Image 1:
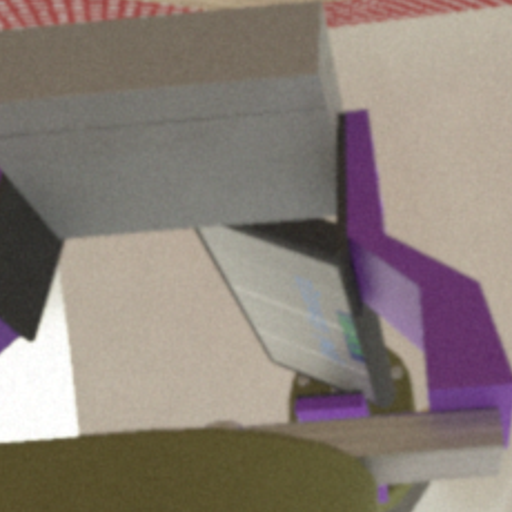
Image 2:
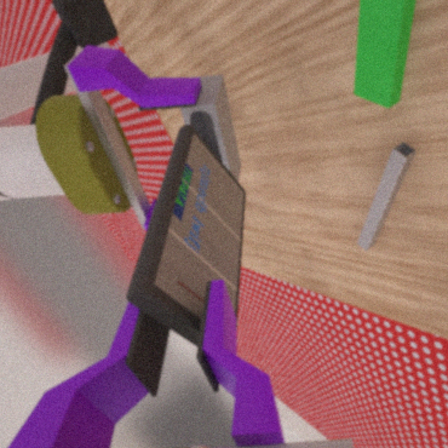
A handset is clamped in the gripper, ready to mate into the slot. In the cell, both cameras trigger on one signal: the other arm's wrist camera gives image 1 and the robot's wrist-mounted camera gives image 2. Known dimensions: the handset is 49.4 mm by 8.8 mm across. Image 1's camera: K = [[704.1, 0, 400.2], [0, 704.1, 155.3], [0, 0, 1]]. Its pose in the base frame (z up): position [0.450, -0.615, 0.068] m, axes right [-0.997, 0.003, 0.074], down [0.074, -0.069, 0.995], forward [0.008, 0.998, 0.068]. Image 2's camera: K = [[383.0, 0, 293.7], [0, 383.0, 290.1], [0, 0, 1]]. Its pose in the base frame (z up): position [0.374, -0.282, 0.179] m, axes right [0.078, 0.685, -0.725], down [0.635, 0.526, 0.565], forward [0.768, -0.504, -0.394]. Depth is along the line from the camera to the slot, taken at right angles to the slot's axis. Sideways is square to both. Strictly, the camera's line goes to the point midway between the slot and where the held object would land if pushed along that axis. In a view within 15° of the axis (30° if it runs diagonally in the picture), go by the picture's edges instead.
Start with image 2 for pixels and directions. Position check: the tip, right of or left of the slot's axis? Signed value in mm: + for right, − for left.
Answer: 3.0

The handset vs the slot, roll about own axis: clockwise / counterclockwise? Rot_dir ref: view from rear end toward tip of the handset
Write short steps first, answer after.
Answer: Across its tip, its midline runs from (183,126) to (241,195)
Matched to the slot, that would run from (203,120) to (224,200)
So it's rolled about 26° counterclockwise
Final answer: Counterclockwise

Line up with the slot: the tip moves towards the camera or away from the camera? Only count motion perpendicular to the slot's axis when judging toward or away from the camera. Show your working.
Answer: Image 2: tip at (214,164), slot at (210,156)
Image 1: tip at (265,214), slot at (210,190)
Let g be the gap along the axis, d the offset away from image 2's camera, and s the offset to the right in image 2
s ≈ 3.0 mm
In image 2 it looks 2.8 mm out along the axis: 0.53 g + 0.85 d - 0.01 s = 2.8
In image 1 it looks 10.7 mm out along the axis: 0.65 g - 0.76 s = 10.7
Solving: g = 20.0 mm, d = -9.1 mm
Final answer: Away

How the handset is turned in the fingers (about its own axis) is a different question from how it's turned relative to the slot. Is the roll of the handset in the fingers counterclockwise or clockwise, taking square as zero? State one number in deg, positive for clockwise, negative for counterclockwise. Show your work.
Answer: Across its tip, its midline runs from (183,126) to (241,195)
Square in the fingers, that would run from (203,120) to (224,200)
So it's rolled about 26° counterclockwise
Final answer: -26

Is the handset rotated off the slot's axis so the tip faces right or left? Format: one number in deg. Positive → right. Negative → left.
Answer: -2

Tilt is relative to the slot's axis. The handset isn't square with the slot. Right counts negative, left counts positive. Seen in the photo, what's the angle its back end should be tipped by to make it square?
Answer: 2°
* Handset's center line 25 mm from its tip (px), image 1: (286,264)
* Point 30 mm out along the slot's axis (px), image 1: (245,263)
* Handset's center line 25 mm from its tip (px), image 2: (210,191)
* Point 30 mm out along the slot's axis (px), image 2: (202,186)
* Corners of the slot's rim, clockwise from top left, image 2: (187,112), (210,110), (230,194), (211,195)
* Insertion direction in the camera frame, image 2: [0.00, -0.76, 0.65]
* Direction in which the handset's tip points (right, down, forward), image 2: [-0.04, -0.76, 0.65]
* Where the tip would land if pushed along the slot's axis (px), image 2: (219,145)
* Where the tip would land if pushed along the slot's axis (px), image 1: (245,162)

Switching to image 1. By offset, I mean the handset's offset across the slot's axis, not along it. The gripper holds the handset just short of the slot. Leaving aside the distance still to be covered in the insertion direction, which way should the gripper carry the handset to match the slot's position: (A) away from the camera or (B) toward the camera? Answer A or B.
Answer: B

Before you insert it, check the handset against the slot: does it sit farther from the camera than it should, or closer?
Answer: Farther
